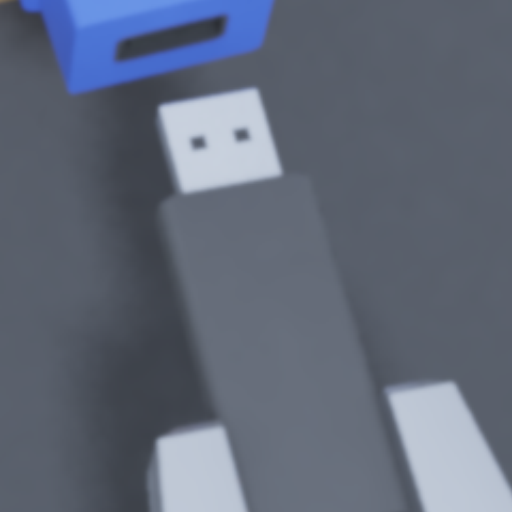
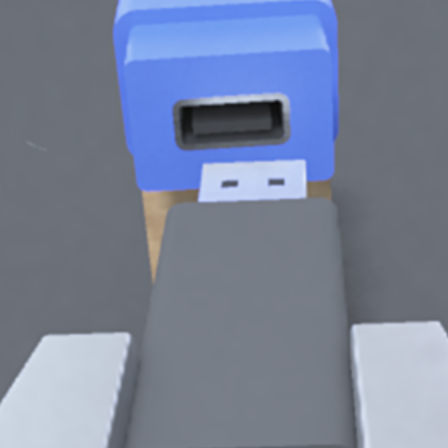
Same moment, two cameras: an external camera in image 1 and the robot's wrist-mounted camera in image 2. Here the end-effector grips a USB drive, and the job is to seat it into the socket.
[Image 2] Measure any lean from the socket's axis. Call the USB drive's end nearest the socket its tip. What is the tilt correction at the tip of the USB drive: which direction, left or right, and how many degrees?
Left, 4°

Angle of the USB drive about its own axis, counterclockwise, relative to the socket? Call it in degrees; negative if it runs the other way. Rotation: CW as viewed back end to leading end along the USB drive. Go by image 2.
0

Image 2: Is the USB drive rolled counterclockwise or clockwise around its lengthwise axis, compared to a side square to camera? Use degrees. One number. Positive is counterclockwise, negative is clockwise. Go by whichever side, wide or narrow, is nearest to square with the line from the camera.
6

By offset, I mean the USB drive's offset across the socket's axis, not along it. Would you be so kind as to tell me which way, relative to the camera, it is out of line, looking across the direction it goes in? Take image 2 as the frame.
Away from the camera
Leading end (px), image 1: [205, 104]
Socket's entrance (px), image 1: [170, 38]
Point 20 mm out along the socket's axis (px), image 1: [224, 185]
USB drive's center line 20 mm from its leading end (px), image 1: [249, 257]
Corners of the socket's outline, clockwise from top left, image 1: [121, 40], [223, 15], [219, 36], [118, 60]
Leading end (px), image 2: [255, 178]
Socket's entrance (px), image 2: [232, 122]
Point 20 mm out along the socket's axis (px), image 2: [237, 195]
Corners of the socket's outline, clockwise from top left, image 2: [178, 105], [283, 98], [284, 138], [181, 145]
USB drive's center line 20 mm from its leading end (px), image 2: [251, 265]
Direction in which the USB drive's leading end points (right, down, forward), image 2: [0.00, -0.54, 0.84]
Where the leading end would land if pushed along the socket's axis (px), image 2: [252, 151]
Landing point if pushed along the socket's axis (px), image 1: [185, 49]
